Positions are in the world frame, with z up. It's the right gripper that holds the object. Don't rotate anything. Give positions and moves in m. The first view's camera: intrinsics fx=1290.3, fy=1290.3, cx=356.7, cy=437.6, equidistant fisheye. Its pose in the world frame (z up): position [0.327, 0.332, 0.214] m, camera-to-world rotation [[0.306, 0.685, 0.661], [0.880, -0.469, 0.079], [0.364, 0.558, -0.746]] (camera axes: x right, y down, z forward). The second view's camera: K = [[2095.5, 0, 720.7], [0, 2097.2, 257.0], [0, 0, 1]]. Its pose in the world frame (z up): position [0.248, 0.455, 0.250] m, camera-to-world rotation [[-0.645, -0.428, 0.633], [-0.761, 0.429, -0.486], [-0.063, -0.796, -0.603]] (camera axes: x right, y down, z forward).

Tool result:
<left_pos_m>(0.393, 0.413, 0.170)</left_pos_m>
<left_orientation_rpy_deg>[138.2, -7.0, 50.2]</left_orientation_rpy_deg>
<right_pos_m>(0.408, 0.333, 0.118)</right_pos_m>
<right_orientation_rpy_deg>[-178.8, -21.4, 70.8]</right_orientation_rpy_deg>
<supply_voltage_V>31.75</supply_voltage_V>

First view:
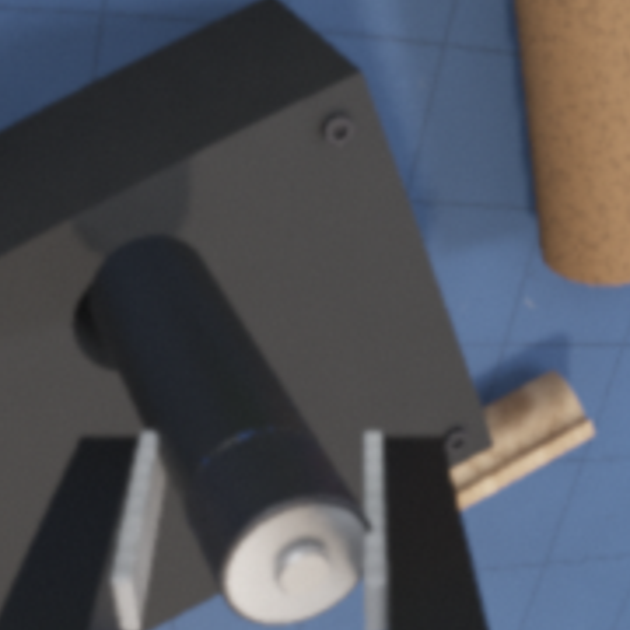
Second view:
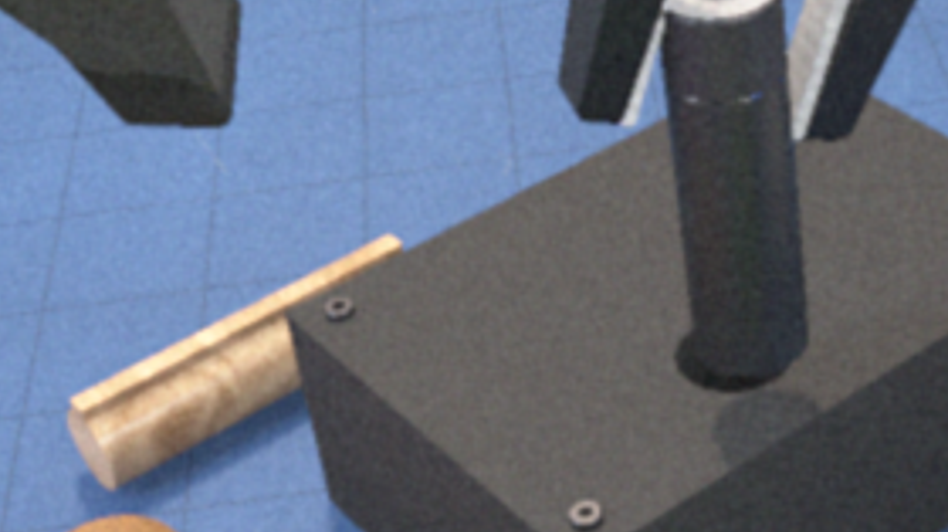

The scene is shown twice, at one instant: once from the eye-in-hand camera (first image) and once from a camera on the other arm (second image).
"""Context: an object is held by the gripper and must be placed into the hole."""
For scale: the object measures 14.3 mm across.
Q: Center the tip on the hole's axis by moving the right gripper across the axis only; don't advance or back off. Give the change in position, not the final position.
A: (0.008, -0.003, 0.000)

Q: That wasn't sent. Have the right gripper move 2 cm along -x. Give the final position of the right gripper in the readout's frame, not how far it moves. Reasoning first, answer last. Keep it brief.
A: Now at (0.408, 0.333, 0.118)
Move by (-0.020, 0.000, 0.000)
x: 0.408 - 0.020 = 0.388
y: 0.333 + 0.000 = 0.333
z: 0.118 + 0.000 = 0.118
Answer: (0.388, 0.333, 0.118)
